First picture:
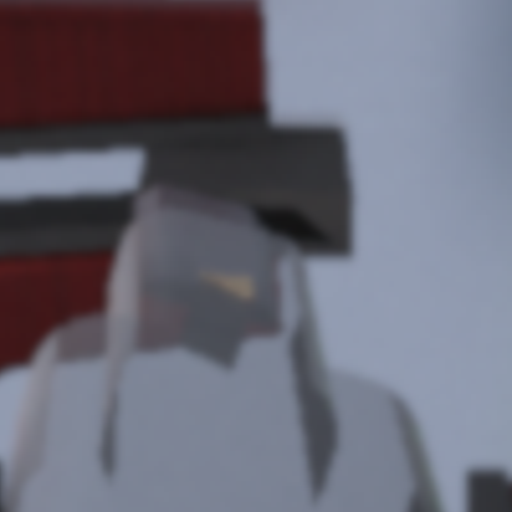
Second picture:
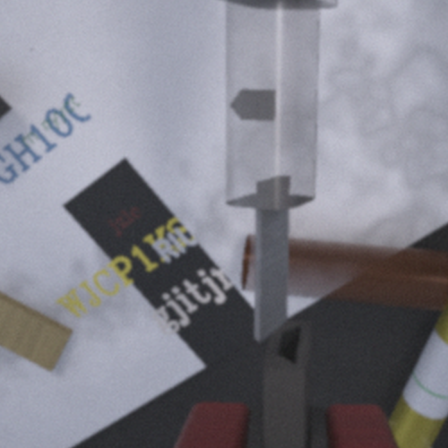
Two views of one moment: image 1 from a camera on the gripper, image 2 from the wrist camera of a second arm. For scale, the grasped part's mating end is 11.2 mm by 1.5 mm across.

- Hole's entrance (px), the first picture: [244, 223]
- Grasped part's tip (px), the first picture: [203, 204]
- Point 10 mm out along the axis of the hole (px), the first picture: [243, 263]
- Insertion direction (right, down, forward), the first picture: [0.03, -0.17, 0.99]
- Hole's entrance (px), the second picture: [289, 342]
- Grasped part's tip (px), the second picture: [269, 330]
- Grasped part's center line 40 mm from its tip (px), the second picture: [273, 46]
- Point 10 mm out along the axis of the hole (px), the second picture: [289, 278]
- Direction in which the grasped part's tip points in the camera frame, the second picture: [-0.01, 0.98, 0.18]
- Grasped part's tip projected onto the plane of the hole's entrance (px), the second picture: [269, 351]
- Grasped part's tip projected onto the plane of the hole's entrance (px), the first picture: [204, 192]
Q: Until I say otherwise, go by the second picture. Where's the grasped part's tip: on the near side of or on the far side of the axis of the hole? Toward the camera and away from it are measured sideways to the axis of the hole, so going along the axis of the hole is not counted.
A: Near side
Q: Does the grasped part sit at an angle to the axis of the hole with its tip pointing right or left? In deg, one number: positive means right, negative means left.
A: -1
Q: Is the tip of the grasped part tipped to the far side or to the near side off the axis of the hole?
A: Near side
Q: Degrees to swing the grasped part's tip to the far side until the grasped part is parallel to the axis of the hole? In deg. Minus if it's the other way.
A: 3
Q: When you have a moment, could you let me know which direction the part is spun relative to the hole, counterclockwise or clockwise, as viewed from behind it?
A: Clockwise
